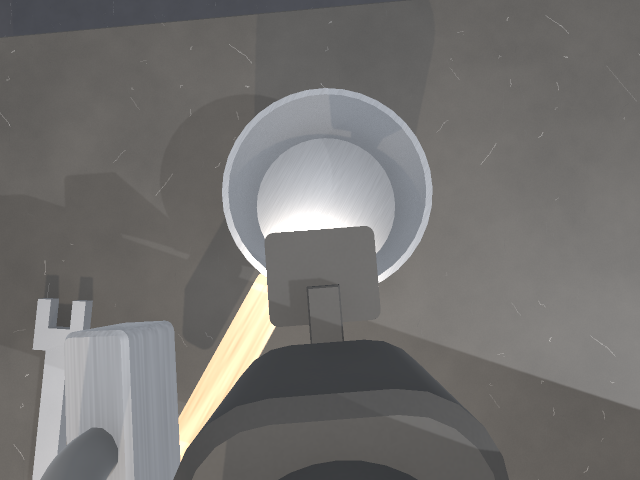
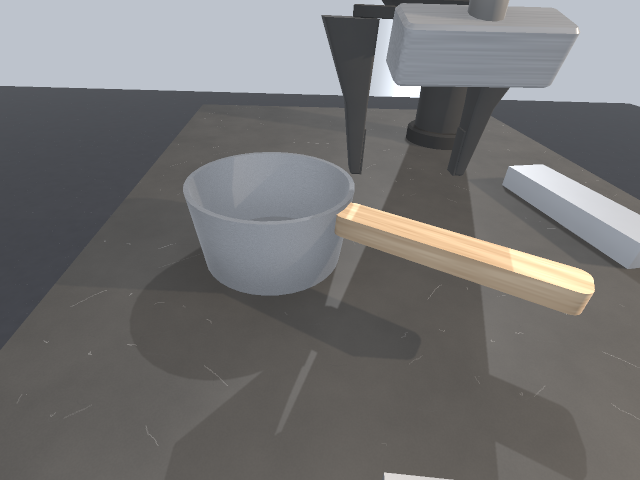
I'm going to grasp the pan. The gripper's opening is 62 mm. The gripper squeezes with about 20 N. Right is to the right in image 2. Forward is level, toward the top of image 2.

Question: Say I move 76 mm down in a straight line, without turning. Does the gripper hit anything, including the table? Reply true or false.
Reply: true
